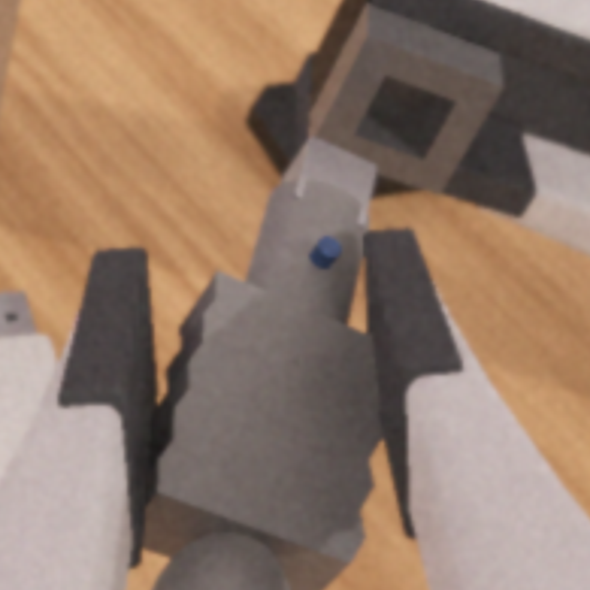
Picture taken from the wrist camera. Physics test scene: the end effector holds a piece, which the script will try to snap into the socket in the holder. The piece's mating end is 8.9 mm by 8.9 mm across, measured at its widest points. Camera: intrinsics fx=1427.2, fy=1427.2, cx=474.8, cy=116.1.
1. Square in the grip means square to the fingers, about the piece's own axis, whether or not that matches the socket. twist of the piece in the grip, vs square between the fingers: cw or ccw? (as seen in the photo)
cw
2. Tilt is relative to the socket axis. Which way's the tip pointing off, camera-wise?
Toward the camera.
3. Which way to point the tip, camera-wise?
Away from the camera.
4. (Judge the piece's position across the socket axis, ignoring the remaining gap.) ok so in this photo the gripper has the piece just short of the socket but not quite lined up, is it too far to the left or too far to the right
too far to the left
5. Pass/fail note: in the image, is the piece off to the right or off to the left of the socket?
Off to the left
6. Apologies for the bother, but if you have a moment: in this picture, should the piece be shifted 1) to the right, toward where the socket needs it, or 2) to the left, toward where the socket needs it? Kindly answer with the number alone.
1
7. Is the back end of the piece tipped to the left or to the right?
left
